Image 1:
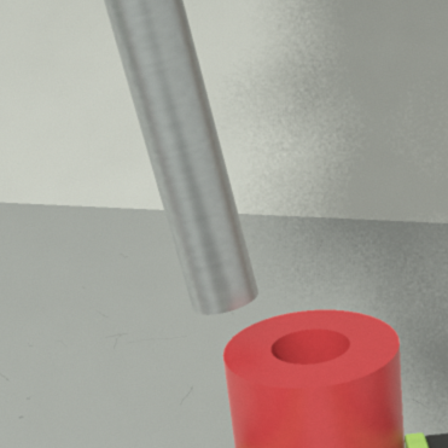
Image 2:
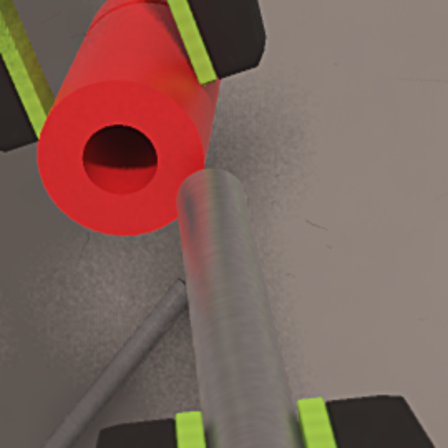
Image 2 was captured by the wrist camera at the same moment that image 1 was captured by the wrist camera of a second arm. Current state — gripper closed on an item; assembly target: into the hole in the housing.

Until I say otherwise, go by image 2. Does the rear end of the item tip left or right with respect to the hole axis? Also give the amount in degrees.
Right, 8°

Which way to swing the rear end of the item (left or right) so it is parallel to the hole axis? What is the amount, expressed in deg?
Left, 8°

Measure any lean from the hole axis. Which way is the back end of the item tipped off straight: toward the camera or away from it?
The back end is tipped toward the camera.

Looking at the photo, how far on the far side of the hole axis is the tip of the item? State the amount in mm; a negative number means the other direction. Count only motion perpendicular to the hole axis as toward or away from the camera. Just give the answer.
+1
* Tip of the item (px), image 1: (225, 300)
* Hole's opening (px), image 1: (310, 346)
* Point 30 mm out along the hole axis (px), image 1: (286, 82)
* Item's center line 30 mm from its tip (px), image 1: (156, 48)
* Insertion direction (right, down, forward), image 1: [0.12, 0.89, 0.44]
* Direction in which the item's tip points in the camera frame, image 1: [0.25, 0.88, 0.39]
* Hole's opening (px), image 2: (119, 160)
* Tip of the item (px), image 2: (210, 200)
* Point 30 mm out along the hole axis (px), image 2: (82, 273)
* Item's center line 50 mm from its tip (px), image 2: (251, 432)
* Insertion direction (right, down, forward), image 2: [0.17, -0.45, 0.88]
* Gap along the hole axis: 4 mm
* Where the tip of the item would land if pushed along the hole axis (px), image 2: (213, 187)
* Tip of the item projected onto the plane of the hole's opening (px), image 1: (229, 329)

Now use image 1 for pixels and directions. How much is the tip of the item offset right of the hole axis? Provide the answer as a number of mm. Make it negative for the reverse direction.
-9

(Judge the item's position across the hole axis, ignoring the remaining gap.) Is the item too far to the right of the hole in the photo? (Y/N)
N

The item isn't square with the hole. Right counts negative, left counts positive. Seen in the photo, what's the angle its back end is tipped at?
8°

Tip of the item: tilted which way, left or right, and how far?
8° to the right
